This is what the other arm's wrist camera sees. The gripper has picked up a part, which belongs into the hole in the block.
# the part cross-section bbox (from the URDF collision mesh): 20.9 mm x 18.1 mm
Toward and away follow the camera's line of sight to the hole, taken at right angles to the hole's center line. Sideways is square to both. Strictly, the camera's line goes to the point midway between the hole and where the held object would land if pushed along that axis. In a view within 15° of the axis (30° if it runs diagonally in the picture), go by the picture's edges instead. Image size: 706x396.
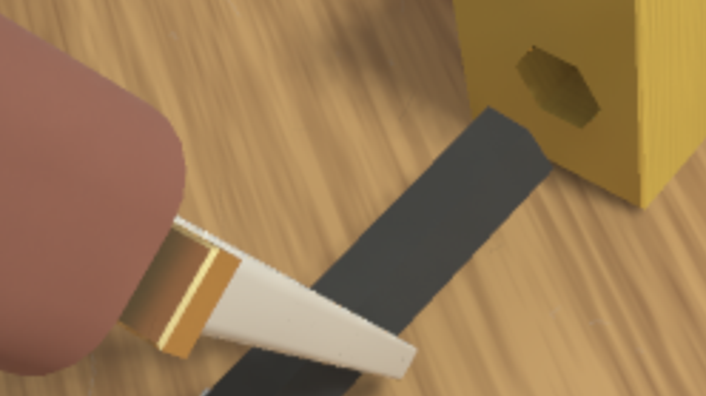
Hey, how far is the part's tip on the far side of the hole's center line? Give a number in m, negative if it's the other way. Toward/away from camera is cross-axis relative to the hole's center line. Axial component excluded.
0.0018
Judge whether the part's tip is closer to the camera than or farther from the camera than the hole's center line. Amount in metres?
0.0018 m farther
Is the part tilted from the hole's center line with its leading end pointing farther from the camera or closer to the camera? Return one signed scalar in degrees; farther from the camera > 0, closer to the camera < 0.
-5.6
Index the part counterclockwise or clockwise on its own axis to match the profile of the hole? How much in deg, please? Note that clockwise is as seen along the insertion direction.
0.2 degrees counterclockwise
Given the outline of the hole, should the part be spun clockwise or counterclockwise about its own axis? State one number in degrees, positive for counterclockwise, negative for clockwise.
0.2
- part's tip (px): (514, 144)
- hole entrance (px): (557, 88)
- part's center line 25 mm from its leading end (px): (433, 229)
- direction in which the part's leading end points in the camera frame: [0.61, -0.69, 0.39]
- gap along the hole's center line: 0.0156 m
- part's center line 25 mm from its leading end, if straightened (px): (436, 227)
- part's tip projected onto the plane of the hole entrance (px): (559, 96)
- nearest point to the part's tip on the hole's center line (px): (512, 136)
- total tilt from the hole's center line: 5.6 degrees
